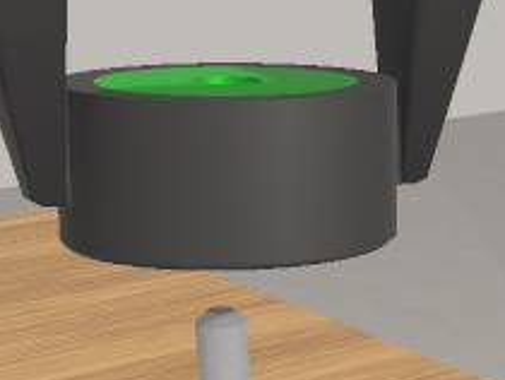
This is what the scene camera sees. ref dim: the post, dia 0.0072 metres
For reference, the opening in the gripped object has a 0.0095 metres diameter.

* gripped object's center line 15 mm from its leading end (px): (228, 128)
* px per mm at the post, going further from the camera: 2.0
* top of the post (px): (219, 309)
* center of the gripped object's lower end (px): (231, 237)
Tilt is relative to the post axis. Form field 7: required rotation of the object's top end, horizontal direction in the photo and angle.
Left, 2°
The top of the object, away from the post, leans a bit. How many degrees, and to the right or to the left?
2° to the right
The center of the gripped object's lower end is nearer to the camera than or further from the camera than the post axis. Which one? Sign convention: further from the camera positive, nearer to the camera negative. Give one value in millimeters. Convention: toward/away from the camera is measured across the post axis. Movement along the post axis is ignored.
-6.1
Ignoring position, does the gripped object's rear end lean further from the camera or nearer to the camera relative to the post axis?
further
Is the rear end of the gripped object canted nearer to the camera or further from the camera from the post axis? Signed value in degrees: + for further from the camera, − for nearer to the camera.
3
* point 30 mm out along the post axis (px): (206, 98)
